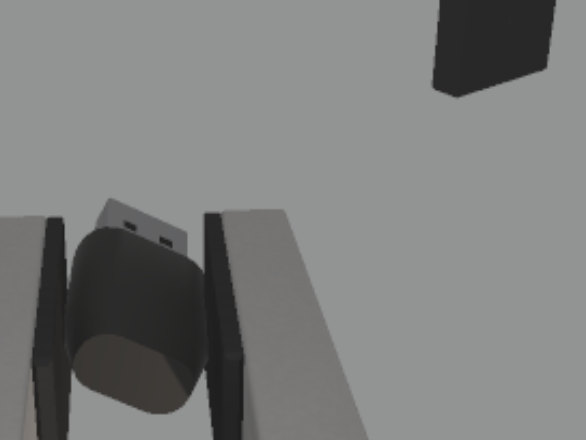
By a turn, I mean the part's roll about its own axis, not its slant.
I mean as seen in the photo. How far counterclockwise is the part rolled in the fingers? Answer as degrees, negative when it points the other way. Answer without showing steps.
-28
